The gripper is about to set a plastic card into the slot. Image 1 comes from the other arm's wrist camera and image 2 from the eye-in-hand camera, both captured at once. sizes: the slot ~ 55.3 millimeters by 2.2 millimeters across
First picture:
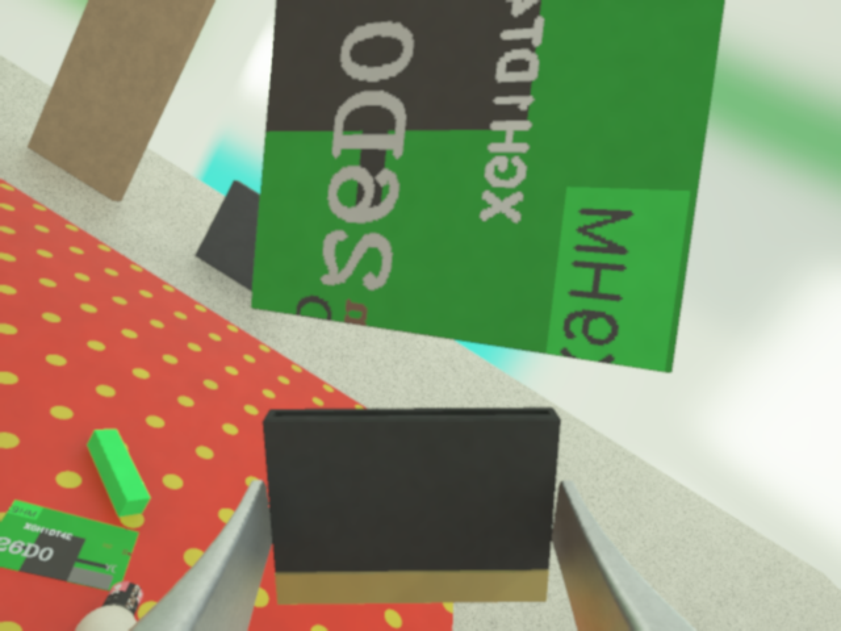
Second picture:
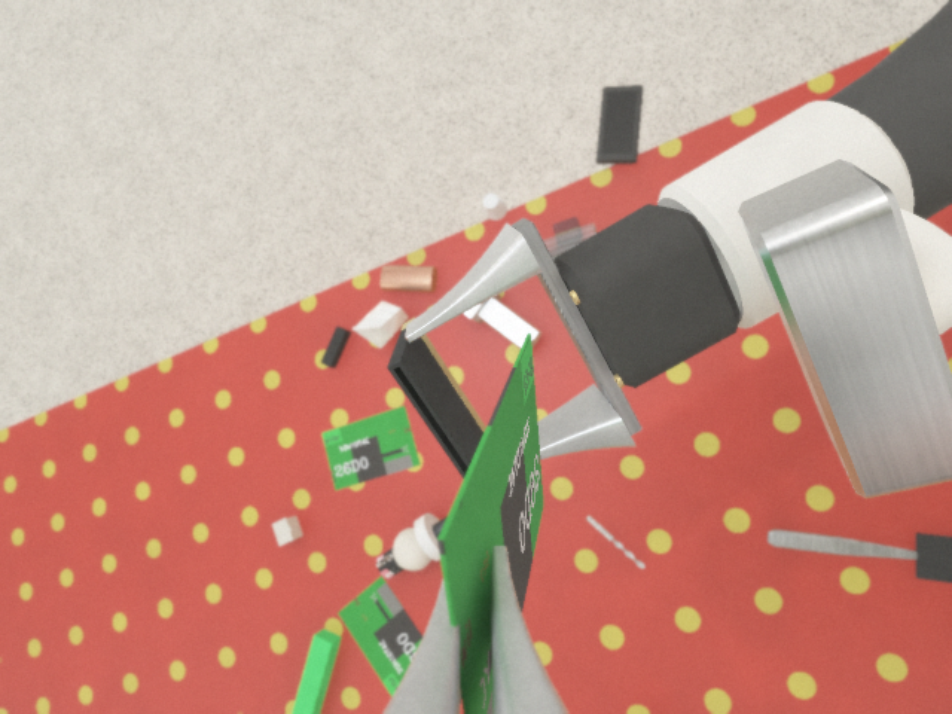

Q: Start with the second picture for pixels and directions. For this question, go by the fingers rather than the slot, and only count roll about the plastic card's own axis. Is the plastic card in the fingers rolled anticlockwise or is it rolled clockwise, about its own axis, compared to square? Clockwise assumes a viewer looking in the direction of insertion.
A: Anticlockwise
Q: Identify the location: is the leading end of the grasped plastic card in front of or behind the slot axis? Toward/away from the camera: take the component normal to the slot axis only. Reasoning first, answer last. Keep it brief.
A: The second picture: leading end at [536, 422], slot at [440, 433]
The first picture: leading end at [428, 335], slot at [412, 413]
Let g be the gap along the axis, d the offset away from the second picture's camera, and s the offset to the right in the second picture
s ≈ 29.4 mm
In the second picture it looks -6.3 mm out along the axis: 0.49 g + 0.86 d - 0.13 s = -6.3
In the first picture it looks 9.3 mm out along the axis: 0.9 g + 0.21 d - 0.38 s = 9.3
Solving: g = 27.0 mm, d = -18.3 mm
So: In front
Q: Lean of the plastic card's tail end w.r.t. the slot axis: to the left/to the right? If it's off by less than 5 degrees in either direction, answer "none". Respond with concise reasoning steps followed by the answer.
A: Leading end at [536, 422]
50 mm back along its center line: [504, 536]
If it were straight, that would be at [557, 540]
The difference has a component of 52.1 px to the left
At about 4.91 px/mm, that's 52.1 / 4.91 = 10.6 mm
Its tail end leans asin(10.6 / 50) = 12° that way, so its leading end points to the right
So: Left
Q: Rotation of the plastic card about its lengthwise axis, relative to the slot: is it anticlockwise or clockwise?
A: Clockwise
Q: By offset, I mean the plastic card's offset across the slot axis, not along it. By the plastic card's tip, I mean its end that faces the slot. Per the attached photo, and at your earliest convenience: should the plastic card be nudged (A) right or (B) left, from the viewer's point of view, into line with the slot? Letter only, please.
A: B
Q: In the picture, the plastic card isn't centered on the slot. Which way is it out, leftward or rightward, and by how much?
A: Rightward, 29.4 mm
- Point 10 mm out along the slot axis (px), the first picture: [411, 366]
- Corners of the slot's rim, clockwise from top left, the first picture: [276, 411], [547, 409], [549, 414], [273, 416]
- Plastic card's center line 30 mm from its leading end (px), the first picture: [455, 85]
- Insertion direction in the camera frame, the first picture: [0.00, 0.97, 0.26]
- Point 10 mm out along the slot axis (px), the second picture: [438, 448]
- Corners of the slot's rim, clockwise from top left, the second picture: [393, 369], [399, 366], [484, 491], [478, 494]
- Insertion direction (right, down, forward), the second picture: [0.02, -0.36, 0.93]
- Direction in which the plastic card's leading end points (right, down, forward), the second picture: [0.24, -0.35, 0.90]
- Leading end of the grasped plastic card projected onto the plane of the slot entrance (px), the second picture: [529, 382]
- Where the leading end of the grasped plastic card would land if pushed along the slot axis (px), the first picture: [427, 527]
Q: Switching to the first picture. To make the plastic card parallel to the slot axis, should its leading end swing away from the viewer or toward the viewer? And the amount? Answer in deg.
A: Away, 11 degrees
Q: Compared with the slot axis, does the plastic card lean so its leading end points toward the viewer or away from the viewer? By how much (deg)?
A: Toward, 11 degrees
